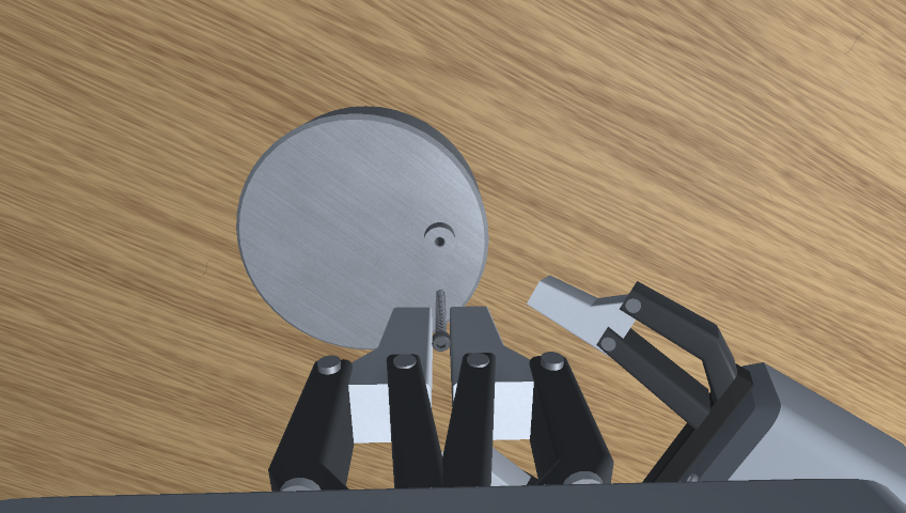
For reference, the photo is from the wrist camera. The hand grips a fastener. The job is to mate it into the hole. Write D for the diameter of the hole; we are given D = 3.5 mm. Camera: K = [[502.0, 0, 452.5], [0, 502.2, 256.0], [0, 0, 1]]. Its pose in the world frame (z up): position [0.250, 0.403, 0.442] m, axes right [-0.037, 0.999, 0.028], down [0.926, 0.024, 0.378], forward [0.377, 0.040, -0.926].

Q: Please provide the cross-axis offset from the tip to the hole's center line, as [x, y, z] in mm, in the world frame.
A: [-0.8, -0.2, 0.0]
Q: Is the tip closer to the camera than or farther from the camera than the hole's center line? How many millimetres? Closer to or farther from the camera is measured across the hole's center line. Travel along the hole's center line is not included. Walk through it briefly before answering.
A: Tip at [440, 293], hole at [439, 242]
Gap along the axis ≈ 42.1 mm
Pushed straight in, it lands at [440, 244]
Its miss has a component of 1.9 px farther from the camera
Scale that way ≈ 2.48 px/mm
Offset = 1.9 / 2.48 = 0.8 mm
So: farther, 0.8 mm
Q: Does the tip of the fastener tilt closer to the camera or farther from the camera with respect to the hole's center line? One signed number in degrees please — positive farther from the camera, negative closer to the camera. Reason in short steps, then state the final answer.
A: If it were straight, the fastener would be seen about 26° from end-on
It's seen about 27° from end-on
Its rear end leans 27 - 26 = 1° farther from the camera, so its tip points closer to the camera
So: -1
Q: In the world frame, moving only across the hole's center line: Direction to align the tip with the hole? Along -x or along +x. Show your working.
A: Move right ≈ -0.2 mm, along [-0.04, 1.00, 0.00]
Move farther from the camera ≈ -0.8 mm, along [1.00, 0.04, 0.00]
x: -0.2 × -0.04 + -0.8 × 1.0 = -0.8 mm
So: -x
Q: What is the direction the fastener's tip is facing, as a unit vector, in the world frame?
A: [-0.01, 0.00, -1.00]
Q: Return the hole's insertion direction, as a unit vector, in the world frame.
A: [0.00, 0.00, -1.00]
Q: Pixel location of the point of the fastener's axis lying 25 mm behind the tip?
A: [441, 338]
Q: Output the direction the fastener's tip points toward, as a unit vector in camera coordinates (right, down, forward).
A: [-0.03, -0.39, 0.92]
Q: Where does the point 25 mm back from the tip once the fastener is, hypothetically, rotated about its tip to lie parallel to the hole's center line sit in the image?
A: [441, 337]
